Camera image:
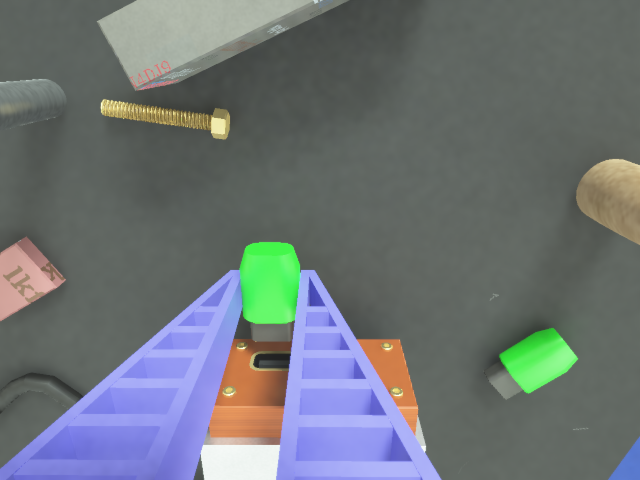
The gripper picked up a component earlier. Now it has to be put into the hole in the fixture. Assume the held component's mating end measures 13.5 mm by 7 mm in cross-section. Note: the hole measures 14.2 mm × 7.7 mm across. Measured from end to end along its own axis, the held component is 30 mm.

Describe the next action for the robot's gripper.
It's lined up and straight, so slide it straight in.

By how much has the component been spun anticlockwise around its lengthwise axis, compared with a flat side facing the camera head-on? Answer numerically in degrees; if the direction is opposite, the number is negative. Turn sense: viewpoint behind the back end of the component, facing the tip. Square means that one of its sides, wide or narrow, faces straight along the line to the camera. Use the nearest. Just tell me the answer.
-7.6

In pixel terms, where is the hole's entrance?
x=275, y=360

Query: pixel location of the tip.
x=273, y=335

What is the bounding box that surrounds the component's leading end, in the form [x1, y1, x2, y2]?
[250, 329, 294, 342]

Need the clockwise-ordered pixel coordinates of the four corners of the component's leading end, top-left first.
x=253, y=329, x=294, y=329, x=293, y=342, x=250, y=341

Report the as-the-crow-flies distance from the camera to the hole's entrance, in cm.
15.0 cm

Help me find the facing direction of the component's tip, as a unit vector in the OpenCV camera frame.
[0.00, 0.92, 0.39]

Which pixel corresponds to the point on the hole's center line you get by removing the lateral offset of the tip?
x=274, y=335

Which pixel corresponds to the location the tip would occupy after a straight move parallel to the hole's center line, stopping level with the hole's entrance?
x=274, y=360

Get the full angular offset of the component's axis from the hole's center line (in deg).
0.2
